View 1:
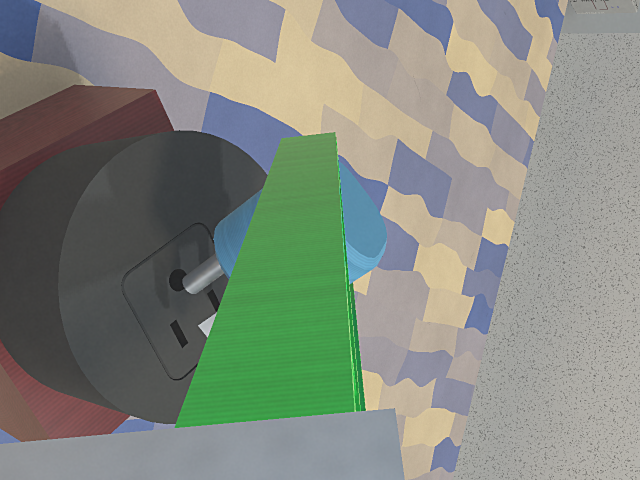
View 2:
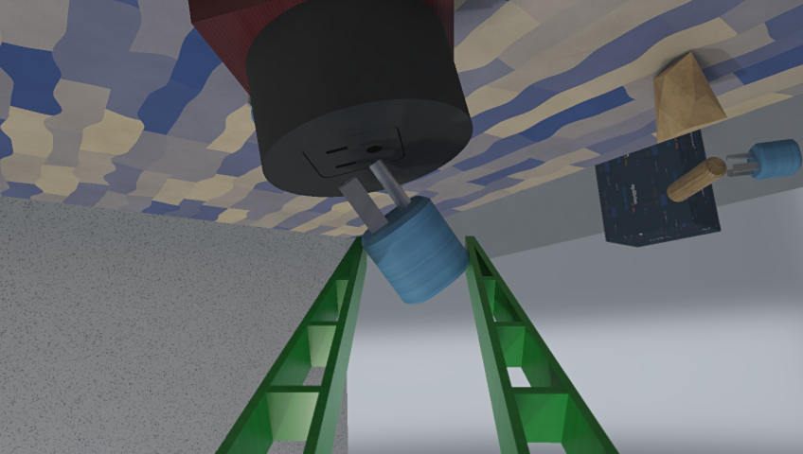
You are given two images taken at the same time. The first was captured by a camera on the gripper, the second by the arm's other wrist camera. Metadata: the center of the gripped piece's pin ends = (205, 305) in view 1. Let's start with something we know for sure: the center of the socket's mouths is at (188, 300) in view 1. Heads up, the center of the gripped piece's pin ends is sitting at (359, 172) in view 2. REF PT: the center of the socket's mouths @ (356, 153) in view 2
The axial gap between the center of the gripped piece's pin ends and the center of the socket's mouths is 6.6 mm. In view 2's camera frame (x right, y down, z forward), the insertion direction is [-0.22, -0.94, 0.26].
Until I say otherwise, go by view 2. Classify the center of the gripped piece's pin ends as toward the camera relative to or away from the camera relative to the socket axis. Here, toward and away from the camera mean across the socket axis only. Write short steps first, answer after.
View 2: tip at (359, 172), socket at (356, 153)
View 1: tip at (205, 305), socket at (188, 300)
Let g be the gap along the axis, d the offset away from view 2's camera, and s the offset to the right in view 2
s ≈ -0.5 mm
In view 2 it looks 5.7 mm out along the axis: 0.91 g + 0.41 d = 5.7
In view 1 it looks 0.8 mm across the axis (down is positive): -0.56 d - 0.83 s = 0.8
Solving: g = 6.6 mm, d = -0.7 mm
So: toward

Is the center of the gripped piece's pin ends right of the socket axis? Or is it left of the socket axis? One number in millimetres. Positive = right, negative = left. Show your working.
Tip at (359, 172), socket at (356, 153)
Gap along the axis ≈ 6.6 mm
Pushed straight in, it lands at (355, 153)
Its miss has a component of 1.6 px left
Scale that way ≈ 3.11 px/mm
Offset = 1.6 / 3.11 = 0.5 mm
So: -0.5

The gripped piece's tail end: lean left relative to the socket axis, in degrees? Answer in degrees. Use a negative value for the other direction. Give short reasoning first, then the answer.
Tip at (359, 172)
30 mm back along its center line: (412, 246)
If it were straight, that would be at (379, 262)
The difference has a component of 37.9 px right
At about 3.16 px/mm, that's 37.9 / 3.16 = 12.0 mm
Its tail end leans asin(12.0 / 30) = 24° that way, so its tip points left
So: -24

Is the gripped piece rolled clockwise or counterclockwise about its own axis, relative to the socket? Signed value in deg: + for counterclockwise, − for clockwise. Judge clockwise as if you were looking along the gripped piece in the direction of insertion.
-4

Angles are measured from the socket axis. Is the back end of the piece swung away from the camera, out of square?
Yes

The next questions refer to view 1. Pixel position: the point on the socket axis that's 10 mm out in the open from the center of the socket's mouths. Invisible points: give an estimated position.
(215, 303)

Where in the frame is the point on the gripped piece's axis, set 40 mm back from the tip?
(334, 213)

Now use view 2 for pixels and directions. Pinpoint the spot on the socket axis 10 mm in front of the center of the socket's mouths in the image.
(363, 182)

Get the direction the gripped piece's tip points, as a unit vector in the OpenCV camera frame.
[-0.57, -0.80, -0.18]

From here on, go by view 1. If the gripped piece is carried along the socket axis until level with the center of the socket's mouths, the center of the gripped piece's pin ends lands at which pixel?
(187, 303)
